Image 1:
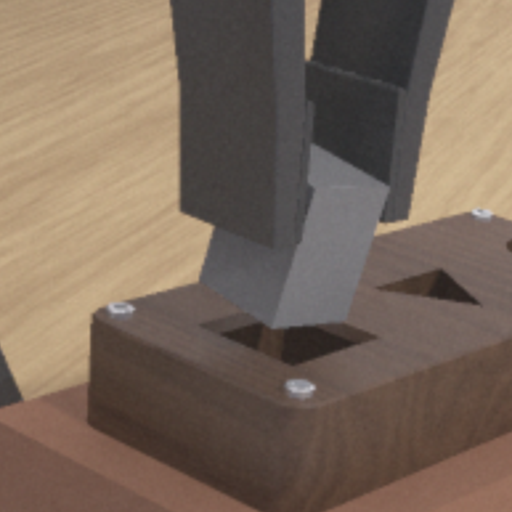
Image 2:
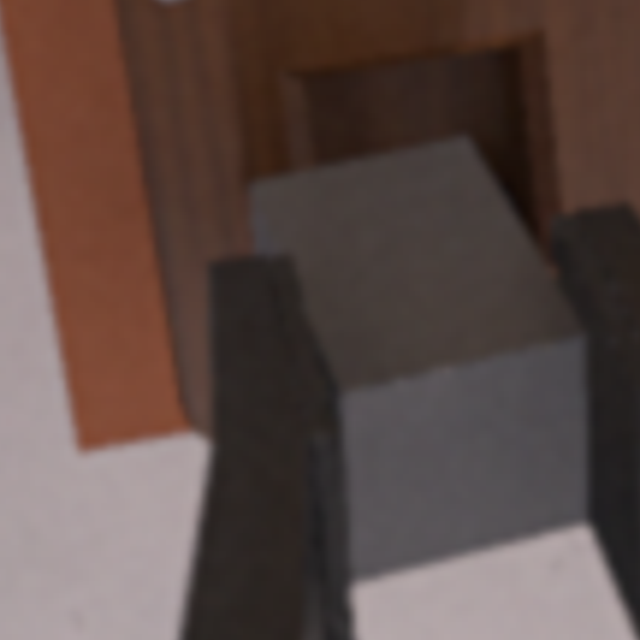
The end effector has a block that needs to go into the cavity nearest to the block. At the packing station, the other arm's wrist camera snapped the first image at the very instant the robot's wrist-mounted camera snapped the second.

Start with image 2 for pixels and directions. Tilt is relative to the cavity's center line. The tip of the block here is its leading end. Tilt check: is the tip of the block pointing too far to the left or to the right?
left
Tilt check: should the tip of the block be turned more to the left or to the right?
right
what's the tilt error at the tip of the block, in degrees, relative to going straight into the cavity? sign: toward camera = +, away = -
+10.3°
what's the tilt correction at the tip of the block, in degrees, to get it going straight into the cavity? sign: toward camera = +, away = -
-10.3°
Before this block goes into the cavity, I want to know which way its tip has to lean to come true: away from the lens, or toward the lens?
Away from the lens
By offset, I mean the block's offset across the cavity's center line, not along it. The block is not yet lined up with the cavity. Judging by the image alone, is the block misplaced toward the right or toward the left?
Toward the left
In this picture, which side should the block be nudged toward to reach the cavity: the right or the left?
It should be nudged toward the right.
